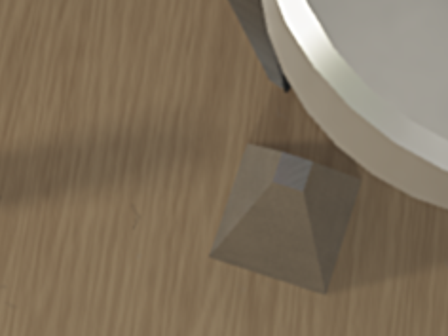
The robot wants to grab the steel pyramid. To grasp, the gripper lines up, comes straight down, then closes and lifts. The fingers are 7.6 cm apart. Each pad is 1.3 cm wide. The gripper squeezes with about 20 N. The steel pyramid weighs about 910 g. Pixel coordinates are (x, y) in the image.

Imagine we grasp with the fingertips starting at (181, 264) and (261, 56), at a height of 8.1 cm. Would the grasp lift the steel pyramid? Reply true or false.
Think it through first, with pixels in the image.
Way in: clear.
Between the pads: nothing. They close 0.9 cm to the side of it.
Answer: false
